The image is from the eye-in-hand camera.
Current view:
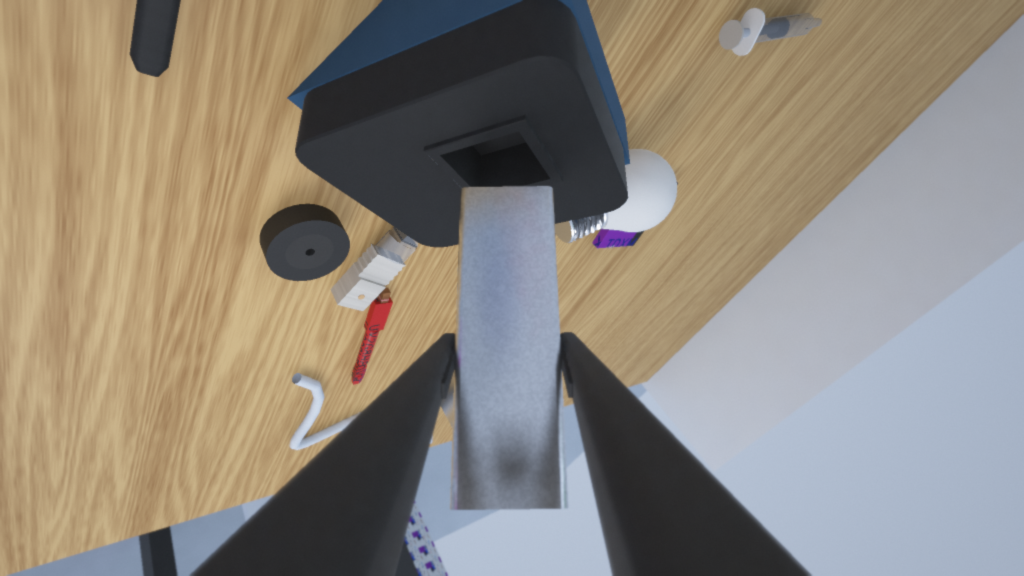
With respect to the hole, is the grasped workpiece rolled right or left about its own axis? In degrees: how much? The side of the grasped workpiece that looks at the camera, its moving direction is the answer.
right, 24 degrees
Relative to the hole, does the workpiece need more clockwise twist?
No.
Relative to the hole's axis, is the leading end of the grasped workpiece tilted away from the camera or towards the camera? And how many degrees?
0 degrees
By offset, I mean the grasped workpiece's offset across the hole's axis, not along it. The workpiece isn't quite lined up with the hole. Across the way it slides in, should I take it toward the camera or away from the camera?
away
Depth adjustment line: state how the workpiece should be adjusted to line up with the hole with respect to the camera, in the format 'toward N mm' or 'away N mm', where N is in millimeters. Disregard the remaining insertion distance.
away 1.9 mm
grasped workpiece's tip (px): (507,210)
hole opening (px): (497,167)
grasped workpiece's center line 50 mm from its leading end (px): (508,351)
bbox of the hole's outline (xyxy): [439, 131, 550, 196]
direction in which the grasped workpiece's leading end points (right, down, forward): [-0.01, -0.94, 0.35]
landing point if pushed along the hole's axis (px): (507,164)
